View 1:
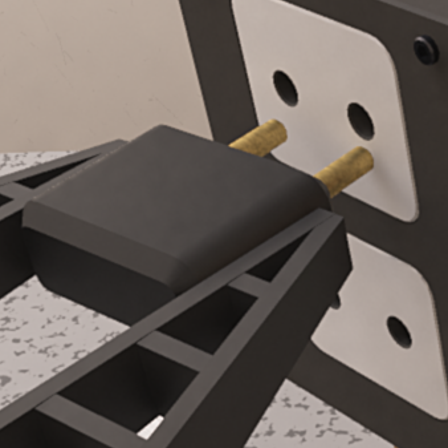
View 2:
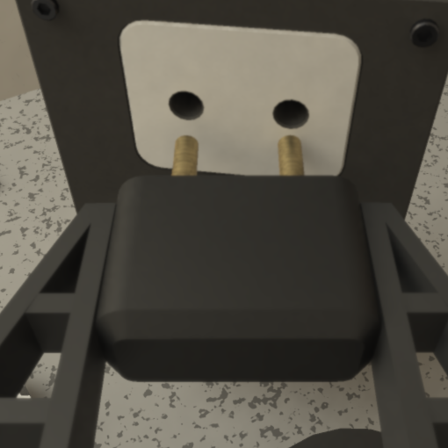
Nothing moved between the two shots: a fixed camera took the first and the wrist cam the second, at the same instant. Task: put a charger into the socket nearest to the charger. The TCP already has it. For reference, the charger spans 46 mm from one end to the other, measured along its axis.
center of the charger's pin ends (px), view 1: [321, 143]
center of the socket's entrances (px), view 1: [322, 104]
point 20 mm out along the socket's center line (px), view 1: [221, 157]
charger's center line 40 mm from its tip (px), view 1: [135, 266]
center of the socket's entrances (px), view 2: [238, 110]
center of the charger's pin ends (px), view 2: [238, 142]
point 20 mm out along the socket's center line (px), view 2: [221, 187]
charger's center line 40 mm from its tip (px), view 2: [238, 324]
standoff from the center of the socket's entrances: 2 mm
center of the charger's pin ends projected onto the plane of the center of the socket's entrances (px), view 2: [239, 136]
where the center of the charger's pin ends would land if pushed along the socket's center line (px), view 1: [329, 138]
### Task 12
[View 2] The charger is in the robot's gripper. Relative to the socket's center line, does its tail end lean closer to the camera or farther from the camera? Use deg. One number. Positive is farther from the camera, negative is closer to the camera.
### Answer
-2
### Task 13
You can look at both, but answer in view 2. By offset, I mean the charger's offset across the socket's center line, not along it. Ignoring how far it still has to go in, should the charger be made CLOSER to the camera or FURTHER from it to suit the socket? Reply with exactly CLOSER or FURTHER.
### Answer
CLOSER
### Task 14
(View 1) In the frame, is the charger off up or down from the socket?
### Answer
down
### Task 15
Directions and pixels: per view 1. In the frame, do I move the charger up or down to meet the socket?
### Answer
up
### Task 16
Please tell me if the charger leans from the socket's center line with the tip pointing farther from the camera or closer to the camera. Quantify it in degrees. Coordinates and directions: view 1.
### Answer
farther, 7°
